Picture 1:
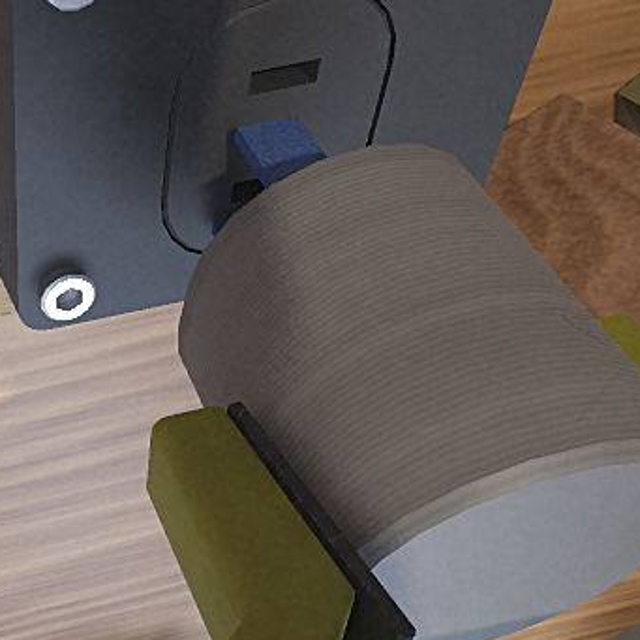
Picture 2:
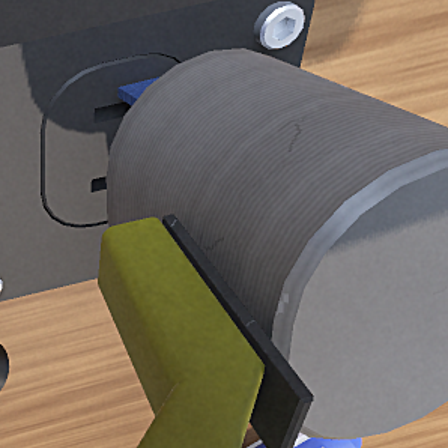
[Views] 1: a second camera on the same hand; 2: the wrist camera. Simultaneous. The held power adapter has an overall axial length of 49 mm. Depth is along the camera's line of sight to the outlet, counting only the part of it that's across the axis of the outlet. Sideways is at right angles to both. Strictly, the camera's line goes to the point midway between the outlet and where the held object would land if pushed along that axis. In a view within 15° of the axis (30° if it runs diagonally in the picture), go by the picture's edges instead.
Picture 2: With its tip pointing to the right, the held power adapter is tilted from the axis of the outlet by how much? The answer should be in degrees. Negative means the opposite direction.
-7

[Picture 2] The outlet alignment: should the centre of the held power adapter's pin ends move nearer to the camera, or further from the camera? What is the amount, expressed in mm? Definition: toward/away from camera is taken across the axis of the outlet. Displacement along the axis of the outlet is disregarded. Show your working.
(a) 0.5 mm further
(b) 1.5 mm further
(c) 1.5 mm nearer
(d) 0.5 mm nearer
Picture 2: tip at (137, 127), outlet at (115, 147)
Picture 1: tip at (250, 175), outlet at (273, 134)
Let g be the gap along the axis, d the offset away from picture 2's camera, and s the offset to the right in picture 2
s ≈ 4.2 mm
In picture 2 it looks -0.3 mm out along the axis: 0.67 g + 0.74 d - 0.02 s = -0.3
In picture 1 it looks 1.5 mm out along the axis: 0.66 g - 0.74 d - 0.12 s = 1.5
Solving: g = 1.3 mm, d = -1.5 mm
Final answer: b

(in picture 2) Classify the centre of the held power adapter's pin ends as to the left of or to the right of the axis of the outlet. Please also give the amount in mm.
right, 4.2 mm

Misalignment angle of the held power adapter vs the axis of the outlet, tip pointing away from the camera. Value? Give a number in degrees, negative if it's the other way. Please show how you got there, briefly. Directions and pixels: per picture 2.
If it were straight, the held power adapter would be seen about 42° from end-on
It's seen about 37° from end-on
Its rear end leans 42 - 37 = 5° nearer to the camera, so its tip points further from the camera
Final answer: 5
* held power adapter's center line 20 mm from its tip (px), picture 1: (333, 306)
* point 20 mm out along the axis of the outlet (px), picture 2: (183, 225)
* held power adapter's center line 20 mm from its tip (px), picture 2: (219, 183)
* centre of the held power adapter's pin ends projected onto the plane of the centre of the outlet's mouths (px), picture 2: (133, 122)
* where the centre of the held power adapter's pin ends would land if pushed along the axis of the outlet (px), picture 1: (245, 169)
